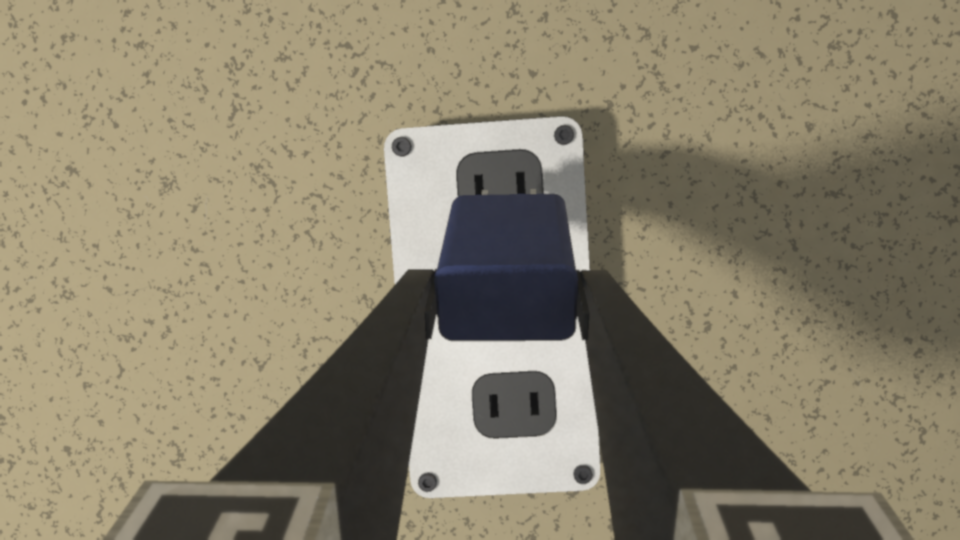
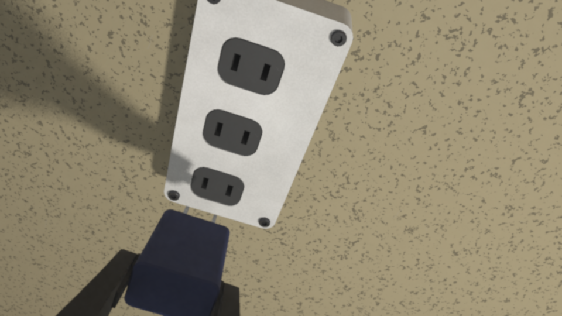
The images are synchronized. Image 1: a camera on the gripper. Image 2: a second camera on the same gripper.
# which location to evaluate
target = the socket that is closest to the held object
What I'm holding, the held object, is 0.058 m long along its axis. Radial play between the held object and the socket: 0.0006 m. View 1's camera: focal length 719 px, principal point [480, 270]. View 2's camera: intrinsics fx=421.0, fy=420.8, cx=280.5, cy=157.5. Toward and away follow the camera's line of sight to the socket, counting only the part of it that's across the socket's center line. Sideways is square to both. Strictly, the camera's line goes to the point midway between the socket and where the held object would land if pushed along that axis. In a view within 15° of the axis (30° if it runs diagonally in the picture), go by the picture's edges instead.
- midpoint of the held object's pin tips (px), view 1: [509, 200]
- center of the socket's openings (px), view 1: [499, 185]
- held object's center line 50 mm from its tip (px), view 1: [506, 286]
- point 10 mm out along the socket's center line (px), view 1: [499, 184]
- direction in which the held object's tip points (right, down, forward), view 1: [0.05, -0.44, 0.90]
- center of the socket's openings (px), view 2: [217, 187]
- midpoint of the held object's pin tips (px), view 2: [199, 216]
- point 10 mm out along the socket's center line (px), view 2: [212, 200]
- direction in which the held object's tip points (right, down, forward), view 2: [-0.03, -0.30, 0.95]
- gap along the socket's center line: 26.5 mm
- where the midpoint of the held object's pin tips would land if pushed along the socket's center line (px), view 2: [213, 178]
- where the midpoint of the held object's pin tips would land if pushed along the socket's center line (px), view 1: [509, 200]
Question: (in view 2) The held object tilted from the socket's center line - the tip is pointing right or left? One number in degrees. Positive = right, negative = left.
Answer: -1
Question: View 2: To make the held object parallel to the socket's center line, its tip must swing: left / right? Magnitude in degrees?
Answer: right, 1 deg
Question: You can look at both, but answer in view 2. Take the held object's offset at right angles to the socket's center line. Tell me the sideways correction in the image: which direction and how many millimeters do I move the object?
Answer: Right, 2.8 mm
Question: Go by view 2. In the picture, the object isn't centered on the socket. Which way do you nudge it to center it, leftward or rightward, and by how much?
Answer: Rightward, 2.8 mm
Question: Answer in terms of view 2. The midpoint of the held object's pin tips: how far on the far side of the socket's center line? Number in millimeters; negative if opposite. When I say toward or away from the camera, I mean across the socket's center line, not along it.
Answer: -4.4
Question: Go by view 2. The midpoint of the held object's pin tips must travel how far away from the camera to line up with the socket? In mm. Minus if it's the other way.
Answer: +4.4
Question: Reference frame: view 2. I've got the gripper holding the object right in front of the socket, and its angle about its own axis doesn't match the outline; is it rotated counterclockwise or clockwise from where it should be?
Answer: It's rotated 3° clockwise from where it should be.
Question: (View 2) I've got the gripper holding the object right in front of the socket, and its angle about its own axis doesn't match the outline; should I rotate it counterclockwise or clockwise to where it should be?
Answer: Rotate it 3° counterclockwise.
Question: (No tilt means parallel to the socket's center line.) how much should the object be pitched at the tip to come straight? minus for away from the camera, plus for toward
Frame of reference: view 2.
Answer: +21°
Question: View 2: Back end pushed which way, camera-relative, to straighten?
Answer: Away from the camera.
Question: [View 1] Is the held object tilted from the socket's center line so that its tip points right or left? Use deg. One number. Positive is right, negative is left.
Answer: +1
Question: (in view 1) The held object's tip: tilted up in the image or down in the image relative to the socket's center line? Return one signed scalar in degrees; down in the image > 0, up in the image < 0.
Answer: -21
